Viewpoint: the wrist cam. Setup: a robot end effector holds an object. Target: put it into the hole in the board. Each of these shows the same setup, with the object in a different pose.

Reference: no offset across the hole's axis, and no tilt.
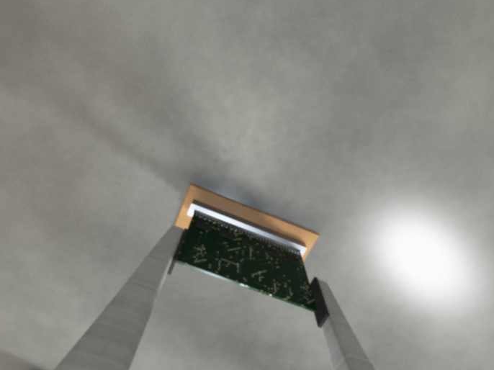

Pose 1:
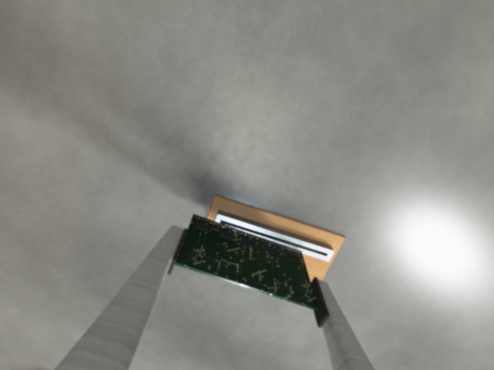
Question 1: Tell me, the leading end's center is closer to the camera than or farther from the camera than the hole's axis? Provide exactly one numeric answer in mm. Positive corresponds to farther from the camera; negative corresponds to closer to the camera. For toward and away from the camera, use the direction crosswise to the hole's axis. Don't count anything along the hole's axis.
-6.2

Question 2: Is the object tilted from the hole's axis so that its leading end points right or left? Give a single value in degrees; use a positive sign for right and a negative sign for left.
0.0

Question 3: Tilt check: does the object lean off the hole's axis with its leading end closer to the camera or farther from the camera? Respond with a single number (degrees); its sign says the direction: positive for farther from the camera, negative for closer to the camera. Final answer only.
0.0
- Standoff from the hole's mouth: 2.3 mm

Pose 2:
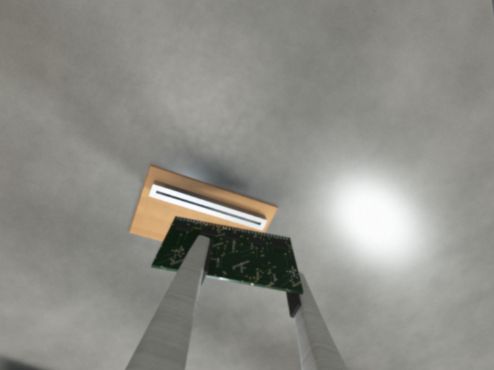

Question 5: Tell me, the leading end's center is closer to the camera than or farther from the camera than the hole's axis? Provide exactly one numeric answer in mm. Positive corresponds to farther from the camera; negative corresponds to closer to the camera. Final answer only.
+6.0

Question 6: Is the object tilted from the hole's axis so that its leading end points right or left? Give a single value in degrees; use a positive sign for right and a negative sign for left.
+7.2

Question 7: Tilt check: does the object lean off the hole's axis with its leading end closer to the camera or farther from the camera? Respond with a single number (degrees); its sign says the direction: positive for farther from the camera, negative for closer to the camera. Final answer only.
+5.6
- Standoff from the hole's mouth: 16.4 mm

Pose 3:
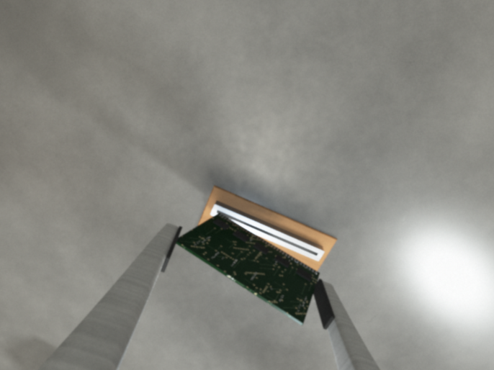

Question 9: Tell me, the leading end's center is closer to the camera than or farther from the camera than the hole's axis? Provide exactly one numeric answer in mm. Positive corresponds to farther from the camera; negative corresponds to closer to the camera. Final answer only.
0.0

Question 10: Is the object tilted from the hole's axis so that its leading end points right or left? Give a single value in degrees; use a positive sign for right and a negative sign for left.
+16.1

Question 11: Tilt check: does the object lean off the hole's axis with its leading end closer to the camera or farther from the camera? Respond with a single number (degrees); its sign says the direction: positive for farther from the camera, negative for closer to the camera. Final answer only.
+6.5
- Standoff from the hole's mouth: 12.5 mm
